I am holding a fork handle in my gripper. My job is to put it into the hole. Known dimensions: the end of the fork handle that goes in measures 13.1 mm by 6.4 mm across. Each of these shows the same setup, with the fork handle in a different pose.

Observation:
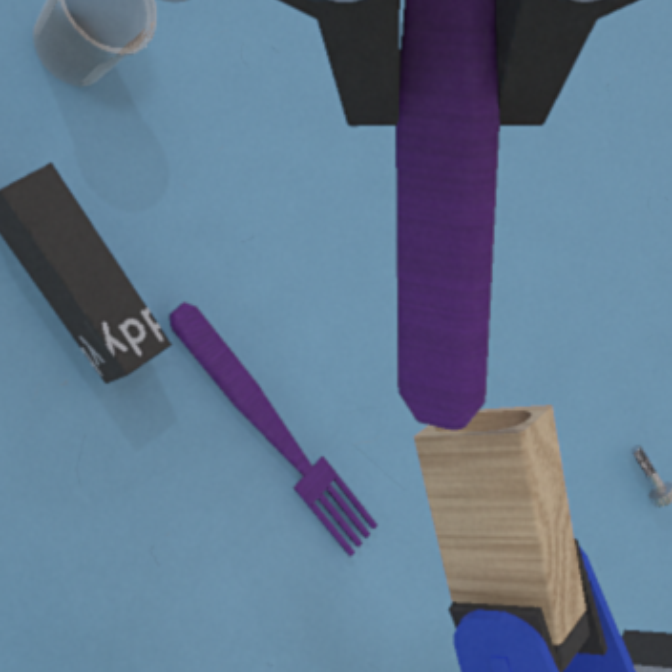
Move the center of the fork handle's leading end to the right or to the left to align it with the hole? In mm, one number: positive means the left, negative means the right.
-6
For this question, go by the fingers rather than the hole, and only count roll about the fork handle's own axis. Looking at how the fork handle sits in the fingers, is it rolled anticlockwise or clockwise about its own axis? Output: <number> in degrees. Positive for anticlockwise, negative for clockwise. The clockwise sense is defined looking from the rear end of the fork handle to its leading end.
-29
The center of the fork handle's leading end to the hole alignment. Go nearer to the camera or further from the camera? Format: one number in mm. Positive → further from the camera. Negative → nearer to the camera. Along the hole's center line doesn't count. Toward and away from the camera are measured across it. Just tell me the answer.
11

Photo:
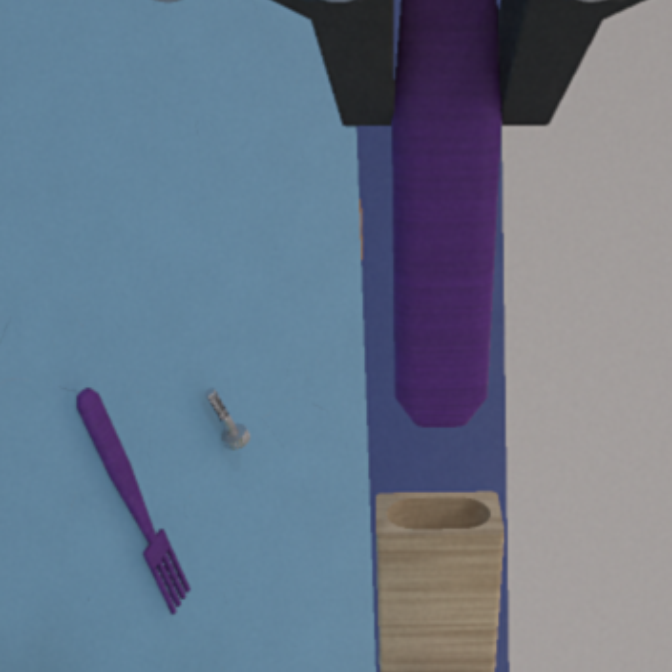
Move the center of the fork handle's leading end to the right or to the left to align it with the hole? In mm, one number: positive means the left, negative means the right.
0
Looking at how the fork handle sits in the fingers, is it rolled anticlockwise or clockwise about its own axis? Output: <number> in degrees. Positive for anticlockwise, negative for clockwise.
0
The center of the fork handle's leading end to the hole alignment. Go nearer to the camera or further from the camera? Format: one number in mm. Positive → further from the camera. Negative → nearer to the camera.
0

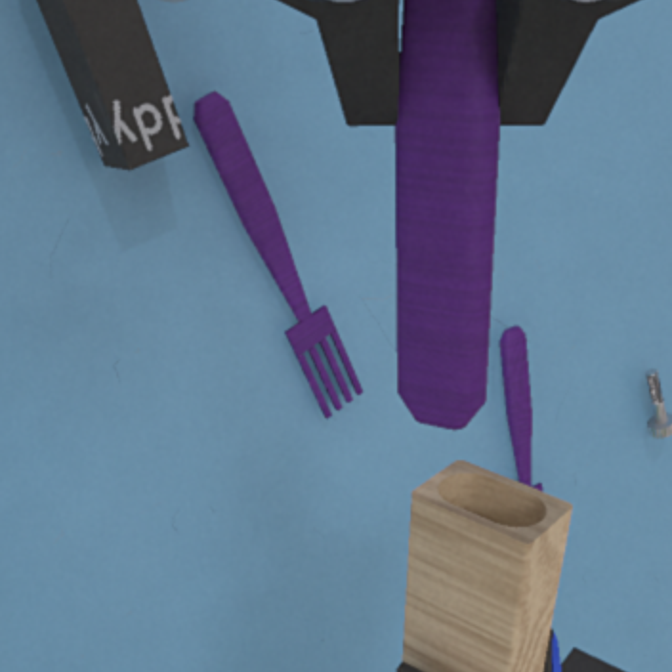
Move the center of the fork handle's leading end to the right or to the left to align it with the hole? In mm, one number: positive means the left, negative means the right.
-8
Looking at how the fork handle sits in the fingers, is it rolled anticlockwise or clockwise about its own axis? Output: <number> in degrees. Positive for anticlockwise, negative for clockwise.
-26
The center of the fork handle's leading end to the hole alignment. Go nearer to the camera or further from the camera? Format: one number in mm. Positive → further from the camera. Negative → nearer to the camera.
-12
